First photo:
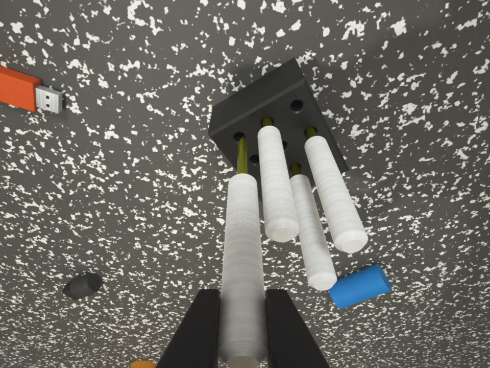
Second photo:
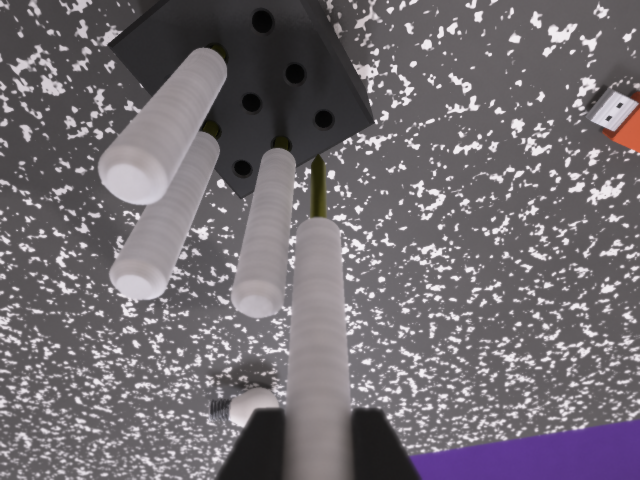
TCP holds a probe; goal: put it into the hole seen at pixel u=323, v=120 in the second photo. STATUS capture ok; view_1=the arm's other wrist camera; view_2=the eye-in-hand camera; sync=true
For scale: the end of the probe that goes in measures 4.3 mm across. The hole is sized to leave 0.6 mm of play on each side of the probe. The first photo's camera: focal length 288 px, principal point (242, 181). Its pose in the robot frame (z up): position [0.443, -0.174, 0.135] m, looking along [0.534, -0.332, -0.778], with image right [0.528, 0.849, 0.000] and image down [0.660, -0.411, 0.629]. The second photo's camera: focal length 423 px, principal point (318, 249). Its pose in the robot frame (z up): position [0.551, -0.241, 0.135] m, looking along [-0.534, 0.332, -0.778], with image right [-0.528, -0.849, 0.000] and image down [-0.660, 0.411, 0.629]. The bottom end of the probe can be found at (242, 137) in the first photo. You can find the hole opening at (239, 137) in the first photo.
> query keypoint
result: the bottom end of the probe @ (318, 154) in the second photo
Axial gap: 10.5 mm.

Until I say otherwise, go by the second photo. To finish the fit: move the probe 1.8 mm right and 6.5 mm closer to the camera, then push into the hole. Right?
Not yet. Swing the probe's rear end 3° closer to the camera, pivoting on its tip. Then make that move, and guide it straight in.
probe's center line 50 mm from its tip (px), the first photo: (242, 207)
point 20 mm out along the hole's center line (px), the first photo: (239, 160)
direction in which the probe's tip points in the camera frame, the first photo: [0.00, -0.59, 0.81]
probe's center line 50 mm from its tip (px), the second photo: (318, 271)
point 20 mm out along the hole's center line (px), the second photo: (324, 148)
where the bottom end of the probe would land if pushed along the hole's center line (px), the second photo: (318, 139)
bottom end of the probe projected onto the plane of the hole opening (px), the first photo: (242, 126)
